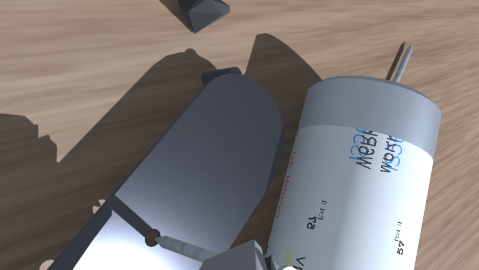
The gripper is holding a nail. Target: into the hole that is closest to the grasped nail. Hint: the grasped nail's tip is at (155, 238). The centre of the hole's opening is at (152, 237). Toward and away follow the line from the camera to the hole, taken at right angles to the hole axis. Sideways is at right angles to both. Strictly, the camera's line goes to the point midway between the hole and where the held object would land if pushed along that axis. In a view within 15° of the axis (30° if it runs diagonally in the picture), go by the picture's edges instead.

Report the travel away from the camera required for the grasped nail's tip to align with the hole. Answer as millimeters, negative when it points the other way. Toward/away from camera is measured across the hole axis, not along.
-0.7
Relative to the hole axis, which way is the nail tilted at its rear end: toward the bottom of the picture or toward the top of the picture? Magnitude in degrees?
0.1 degrees up
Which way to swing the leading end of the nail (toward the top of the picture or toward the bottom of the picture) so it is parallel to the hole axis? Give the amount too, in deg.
0.1 degrees up
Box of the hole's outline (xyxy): [144, 228, 160, 246]
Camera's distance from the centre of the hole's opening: 11.5 cm
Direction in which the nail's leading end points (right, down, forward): [-0.67, -0.01, 0.74]
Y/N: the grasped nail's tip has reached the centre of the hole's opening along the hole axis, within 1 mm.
Yes
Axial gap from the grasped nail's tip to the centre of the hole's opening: 0.2 mm
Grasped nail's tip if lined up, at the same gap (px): (153, 237)
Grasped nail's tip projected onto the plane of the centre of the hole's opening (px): (154, 238)
